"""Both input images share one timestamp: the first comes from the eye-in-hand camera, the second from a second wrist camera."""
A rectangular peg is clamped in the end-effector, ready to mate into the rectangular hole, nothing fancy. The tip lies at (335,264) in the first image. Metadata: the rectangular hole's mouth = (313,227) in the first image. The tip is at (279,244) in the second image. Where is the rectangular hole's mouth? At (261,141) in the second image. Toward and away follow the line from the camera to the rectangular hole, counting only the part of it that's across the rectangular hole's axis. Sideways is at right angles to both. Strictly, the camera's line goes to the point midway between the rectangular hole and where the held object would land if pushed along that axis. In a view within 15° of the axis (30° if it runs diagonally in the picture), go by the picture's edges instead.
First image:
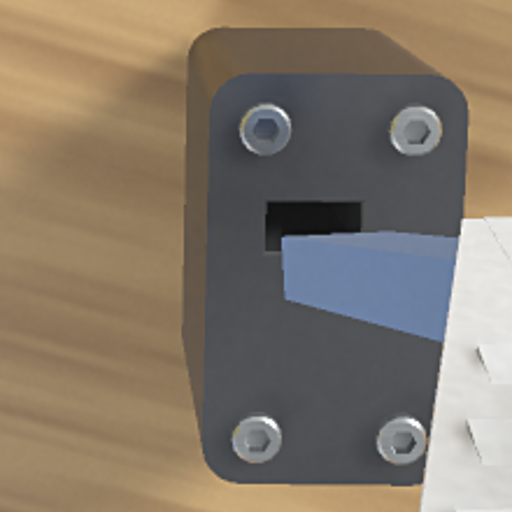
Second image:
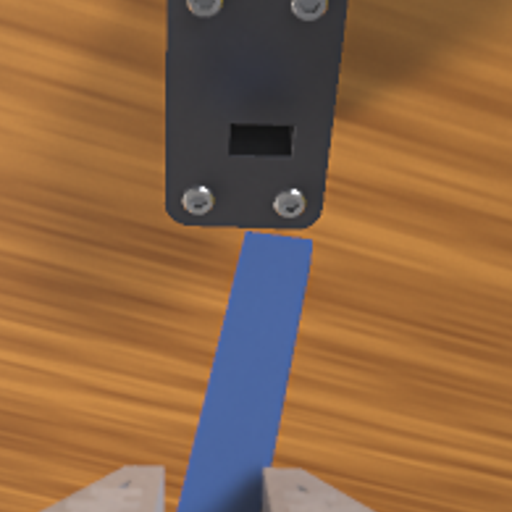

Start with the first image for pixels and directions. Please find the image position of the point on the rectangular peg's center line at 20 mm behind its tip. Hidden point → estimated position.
(438,282)

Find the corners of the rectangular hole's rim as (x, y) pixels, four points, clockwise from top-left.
(266,202), (362,202), (360,253), (265,252)

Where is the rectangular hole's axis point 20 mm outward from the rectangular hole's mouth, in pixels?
(352,297)

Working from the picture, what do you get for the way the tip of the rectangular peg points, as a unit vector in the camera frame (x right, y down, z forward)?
[-0.17, 0.12, 0.98]

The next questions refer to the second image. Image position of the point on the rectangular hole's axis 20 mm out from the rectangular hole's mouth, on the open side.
(264,207)

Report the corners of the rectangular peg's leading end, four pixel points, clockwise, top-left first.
(250,231), (308,239), (307,257), (250,249)

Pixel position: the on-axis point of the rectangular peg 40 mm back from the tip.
(225,488)

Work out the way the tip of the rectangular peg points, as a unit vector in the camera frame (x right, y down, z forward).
[0.21, -0.81, 0.55]

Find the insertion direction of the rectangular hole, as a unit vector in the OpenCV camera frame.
[0.03, -0.65, 0.76]

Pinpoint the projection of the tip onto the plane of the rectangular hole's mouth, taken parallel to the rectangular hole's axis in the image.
(273,164)

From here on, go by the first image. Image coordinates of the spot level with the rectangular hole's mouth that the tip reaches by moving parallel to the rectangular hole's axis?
(292,189)

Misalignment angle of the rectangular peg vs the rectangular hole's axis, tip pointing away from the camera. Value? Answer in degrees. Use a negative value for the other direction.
8

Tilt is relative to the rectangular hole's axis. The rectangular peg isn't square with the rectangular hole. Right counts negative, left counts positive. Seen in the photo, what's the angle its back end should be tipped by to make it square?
16°

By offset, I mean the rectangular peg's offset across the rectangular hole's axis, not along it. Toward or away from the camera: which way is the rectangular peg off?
Toward the camera

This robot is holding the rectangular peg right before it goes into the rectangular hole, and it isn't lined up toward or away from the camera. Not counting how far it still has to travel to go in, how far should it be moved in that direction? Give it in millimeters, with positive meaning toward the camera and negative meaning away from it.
-4.6 mm

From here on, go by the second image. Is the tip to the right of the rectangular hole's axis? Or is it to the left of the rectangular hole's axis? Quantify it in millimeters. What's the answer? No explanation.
Right, 1.7 mm

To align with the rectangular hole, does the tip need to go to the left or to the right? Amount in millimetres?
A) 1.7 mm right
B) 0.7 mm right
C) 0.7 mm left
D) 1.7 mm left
D

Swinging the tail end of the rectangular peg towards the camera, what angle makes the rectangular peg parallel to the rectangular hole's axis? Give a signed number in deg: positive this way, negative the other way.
14

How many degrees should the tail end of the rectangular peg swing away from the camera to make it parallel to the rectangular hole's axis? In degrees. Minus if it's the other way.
-14
